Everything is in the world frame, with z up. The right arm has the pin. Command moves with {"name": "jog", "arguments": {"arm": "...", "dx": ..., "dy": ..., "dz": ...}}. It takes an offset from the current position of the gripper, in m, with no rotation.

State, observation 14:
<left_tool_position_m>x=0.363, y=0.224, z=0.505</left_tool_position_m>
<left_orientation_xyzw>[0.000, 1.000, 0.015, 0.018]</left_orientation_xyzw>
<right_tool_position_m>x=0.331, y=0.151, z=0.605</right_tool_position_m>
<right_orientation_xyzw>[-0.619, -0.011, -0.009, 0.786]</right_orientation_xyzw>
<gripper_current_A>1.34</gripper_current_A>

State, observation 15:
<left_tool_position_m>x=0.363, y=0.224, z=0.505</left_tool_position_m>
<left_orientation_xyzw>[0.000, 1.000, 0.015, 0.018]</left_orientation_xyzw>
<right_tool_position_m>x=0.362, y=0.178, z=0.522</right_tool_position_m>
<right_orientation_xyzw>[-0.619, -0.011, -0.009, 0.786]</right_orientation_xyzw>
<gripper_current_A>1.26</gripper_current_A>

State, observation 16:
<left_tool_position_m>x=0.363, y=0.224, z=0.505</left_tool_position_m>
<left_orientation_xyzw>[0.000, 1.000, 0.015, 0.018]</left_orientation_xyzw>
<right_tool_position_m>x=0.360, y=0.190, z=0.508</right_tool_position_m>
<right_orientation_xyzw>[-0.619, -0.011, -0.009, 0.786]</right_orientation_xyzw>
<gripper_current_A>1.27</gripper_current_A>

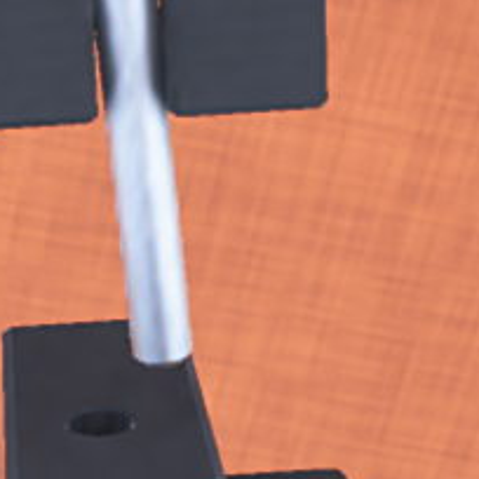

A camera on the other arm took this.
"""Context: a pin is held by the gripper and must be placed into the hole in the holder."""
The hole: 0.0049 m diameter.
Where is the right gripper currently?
x=0.360, y=0.190, z=0.508

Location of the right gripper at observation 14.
x=0.331, y=0.151, z=0.605

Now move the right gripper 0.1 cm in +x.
{"name": "jog", "arguments": {"arm": "right", "dx": 0.001, "dy": 0.000, "dz": 0.000}}
